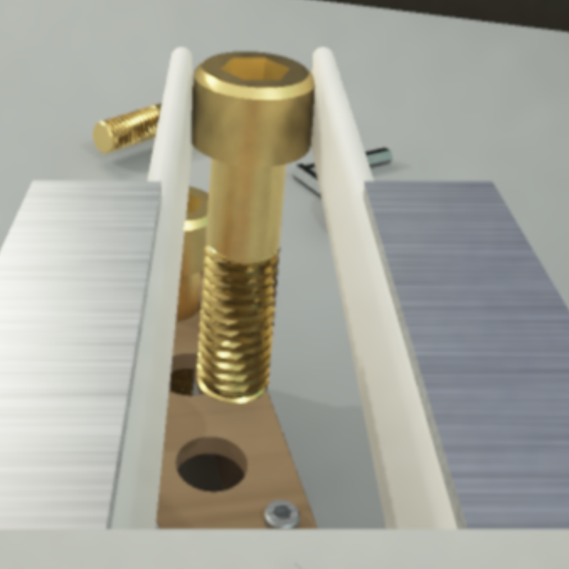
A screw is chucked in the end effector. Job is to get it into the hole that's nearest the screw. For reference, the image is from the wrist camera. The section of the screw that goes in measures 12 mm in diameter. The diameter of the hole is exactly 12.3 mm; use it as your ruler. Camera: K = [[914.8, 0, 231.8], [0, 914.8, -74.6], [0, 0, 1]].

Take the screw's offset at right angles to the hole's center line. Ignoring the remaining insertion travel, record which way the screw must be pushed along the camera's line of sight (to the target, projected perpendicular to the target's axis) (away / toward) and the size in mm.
Away, 4 mm
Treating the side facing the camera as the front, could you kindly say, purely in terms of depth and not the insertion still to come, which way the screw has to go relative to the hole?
Toward the back
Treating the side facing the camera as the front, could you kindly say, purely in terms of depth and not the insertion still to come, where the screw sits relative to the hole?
In front of it
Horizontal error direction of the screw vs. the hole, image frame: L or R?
R
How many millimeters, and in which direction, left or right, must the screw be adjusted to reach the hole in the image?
3 mm, left
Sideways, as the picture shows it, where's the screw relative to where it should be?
Too far right
